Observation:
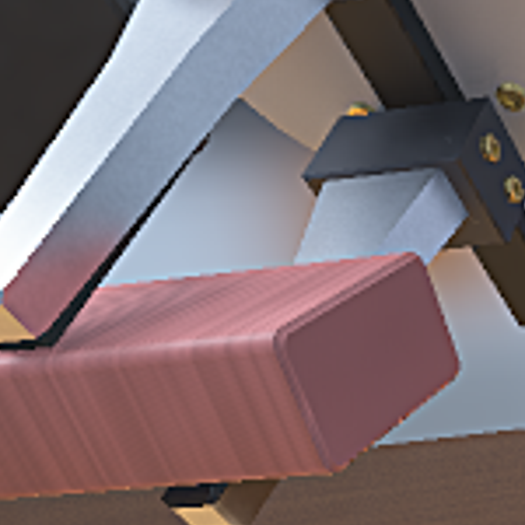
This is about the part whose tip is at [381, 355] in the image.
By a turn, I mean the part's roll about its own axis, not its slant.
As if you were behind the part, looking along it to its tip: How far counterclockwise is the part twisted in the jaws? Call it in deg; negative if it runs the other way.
23
